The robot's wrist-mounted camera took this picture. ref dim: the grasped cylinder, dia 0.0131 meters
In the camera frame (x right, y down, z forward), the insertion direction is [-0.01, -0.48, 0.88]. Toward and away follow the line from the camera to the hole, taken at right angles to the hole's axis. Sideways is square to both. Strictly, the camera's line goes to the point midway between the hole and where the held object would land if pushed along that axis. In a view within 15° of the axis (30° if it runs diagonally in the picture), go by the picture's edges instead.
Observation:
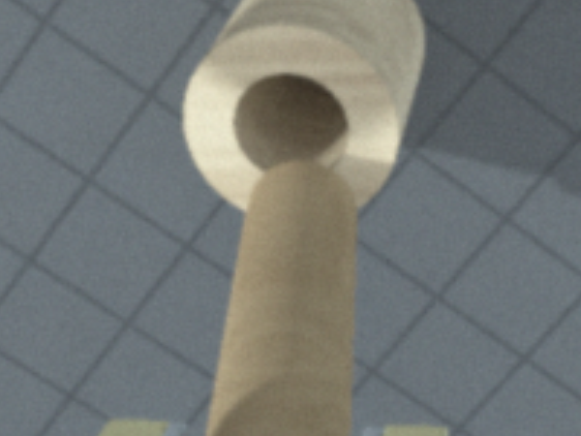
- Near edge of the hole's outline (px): (312, 78)
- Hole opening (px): (291, 128)
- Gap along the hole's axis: 3 mm
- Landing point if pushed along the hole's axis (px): (307, 193)
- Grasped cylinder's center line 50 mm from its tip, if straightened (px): (215, 427)
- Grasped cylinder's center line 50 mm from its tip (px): (280, 427)

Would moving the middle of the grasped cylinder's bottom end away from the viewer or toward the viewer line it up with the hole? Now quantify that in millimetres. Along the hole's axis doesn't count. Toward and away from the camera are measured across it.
Toward, 7 mm
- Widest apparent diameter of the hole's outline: 119 px
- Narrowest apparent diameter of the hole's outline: 105 px
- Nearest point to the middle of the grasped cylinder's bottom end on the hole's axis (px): (286, 138)

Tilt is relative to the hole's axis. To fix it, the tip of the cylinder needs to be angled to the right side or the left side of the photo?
It needs to be angled to the right side.

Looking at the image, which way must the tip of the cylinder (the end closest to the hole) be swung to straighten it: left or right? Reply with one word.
right
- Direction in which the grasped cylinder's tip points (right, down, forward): [-0.13, -0.48, 0.87]
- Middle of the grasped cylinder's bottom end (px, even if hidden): (303, 205)
